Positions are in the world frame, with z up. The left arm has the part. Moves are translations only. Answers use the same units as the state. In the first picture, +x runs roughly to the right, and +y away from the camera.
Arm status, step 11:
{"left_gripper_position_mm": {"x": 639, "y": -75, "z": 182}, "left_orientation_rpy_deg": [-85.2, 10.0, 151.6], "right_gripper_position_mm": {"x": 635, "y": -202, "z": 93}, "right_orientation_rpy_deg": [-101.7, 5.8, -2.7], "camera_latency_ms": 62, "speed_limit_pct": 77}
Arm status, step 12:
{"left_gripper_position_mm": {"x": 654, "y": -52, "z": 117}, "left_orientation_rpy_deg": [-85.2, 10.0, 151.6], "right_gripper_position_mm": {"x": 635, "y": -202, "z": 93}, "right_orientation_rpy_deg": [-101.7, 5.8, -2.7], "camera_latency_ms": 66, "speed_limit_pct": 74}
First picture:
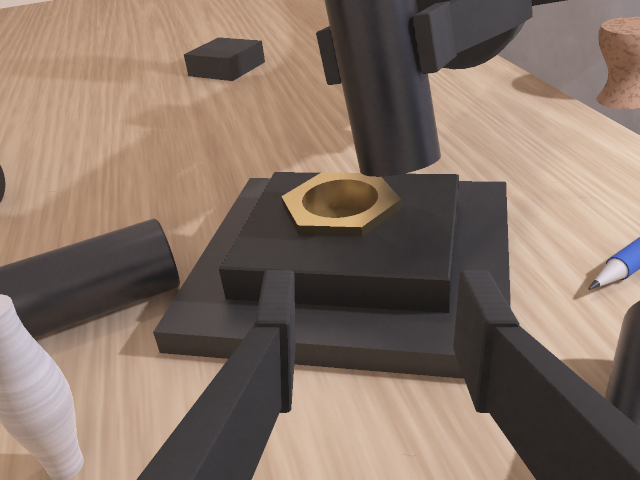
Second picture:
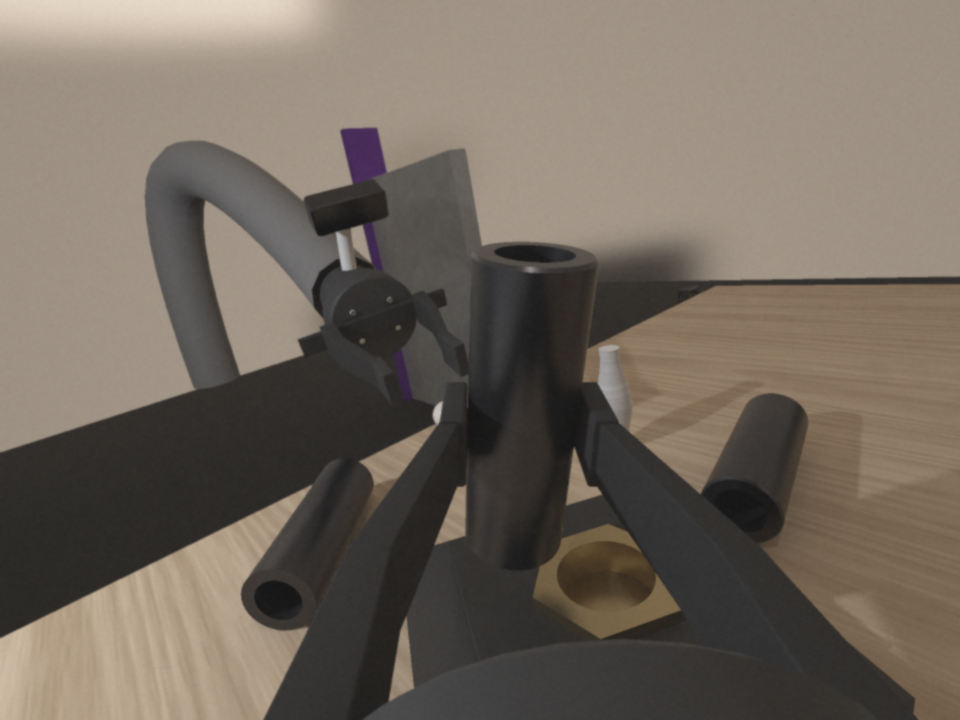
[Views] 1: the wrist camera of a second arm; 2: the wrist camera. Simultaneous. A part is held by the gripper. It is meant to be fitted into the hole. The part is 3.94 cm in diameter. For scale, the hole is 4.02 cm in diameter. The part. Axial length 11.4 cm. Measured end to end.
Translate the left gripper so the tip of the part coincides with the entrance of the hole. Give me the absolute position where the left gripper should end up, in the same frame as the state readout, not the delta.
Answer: {"x": 624, "y": -34, "z": 91}
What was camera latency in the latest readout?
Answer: 66 ms
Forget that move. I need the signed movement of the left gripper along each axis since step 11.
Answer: {"x": 15, "y": 23, "z": -65}
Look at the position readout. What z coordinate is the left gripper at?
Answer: 117 mm
